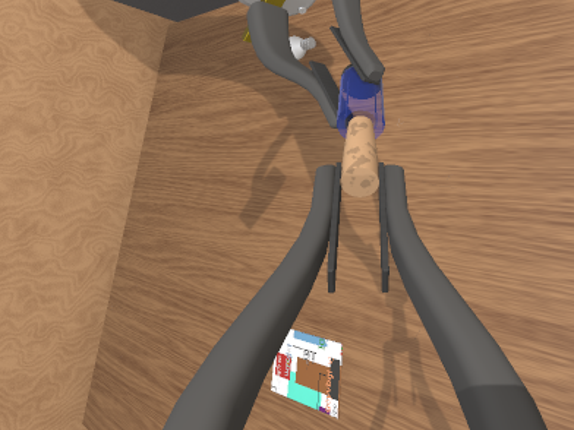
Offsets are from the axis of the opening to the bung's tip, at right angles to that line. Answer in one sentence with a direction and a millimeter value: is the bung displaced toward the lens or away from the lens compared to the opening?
It is displaced 3.3 mm toward the lens.
